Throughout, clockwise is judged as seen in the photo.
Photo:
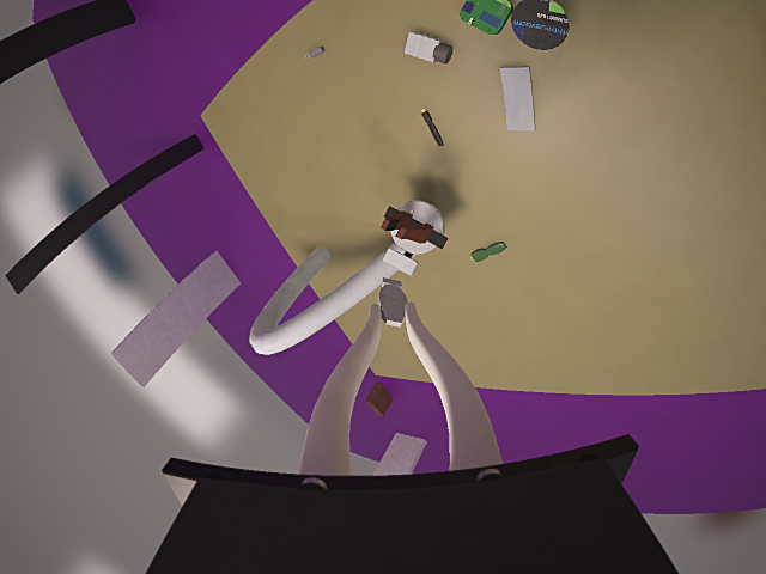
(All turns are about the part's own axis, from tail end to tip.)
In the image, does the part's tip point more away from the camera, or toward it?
Away

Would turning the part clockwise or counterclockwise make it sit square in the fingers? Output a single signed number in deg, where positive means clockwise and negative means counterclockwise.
-16

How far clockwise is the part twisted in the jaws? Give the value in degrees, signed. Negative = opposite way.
16
